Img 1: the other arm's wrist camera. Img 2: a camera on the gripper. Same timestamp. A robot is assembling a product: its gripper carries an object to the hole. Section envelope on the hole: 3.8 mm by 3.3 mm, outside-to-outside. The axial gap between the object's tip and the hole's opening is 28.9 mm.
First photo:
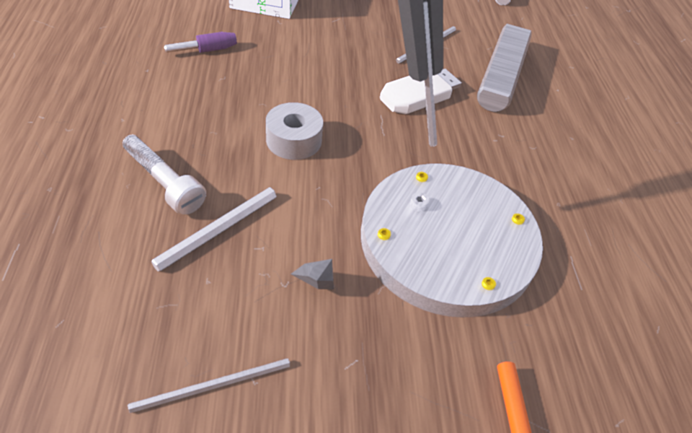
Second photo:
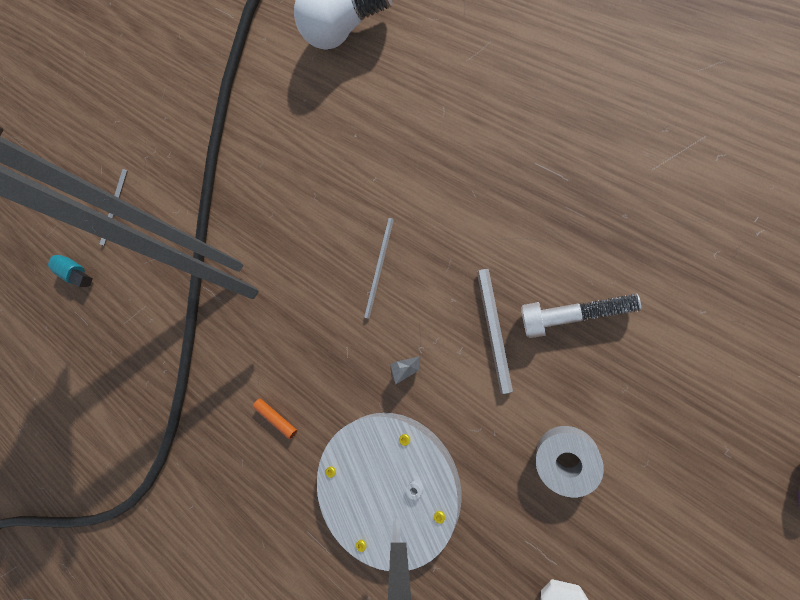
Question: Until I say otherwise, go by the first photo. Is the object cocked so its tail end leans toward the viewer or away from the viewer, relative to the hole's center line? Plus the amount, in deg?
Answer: 11° away
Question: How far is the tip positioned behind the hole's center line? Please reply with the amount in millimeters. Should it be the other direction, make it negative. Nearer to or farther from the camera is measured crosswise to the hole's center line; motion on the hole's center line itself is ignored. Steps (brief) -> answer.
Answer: The first photo: tip at (433, 144), hole at (420, 198)
The second photo: tip at (396, 522), hole at (413, 491)
Let g be the gap along the axis, d the offset away from the first photo's camera, and s the offset to the right in the first photo
s ≈ -0.8 mm
In the first photo it looks 21.4 mm out along the axis: 0.69 g + 0.72 d = 21.4
In the second photo it looks 2.0 mm across the axis (right is positive): 0.97 d - 0.25 s = 2.0
Solving: g = 29.1 mm, d = 1.9 mm
Answer: +1.9
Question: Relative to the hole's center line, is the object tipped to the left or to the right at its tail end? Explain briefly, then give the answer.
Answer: Tip at (433, 144)
20 mm back along its center line: (429, 96)
If it were straight, that would be at (444, 103)
The difference has a component of 16.4 px to the left
At about 2.78 px/mm, that's 16.4 / 2.78 = 5.9 mm
Its tail end leans asin(5.9 / 20) = 17° that way, so its tip points to the right
Answer: left
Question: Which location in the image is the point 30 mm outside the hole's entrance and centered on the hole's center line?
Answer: (434, 146)
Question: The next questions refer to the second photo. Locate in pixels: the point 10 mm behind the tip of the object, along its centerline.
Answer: (396, 534)
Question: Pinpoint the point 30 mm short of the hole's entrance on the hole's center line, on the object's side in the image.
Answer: (391, 520)
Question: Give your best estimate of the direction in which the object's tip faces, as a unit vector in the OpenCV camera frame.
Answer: [-0.01, 0.08, 1.00]
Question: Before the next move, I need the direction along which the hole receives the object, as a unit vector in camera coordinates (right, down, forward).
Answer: [0.33, 0.03, 0.94]
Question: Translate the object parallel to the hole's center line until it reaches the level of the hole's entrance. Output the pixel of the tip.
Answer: (417, 494)
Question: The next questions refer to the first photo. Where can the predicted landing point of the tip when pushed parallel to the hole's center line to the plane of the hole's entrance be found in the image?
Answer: (419, 195)
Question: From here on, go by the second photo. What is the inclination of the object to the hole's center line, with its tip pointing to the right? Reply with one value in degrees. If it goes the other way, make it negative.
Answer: -20
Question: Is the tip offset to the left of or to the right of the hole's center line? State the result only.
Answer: right
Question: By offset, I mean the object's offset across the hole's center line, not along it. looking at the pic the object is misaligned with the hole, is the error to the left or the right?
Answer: to the right
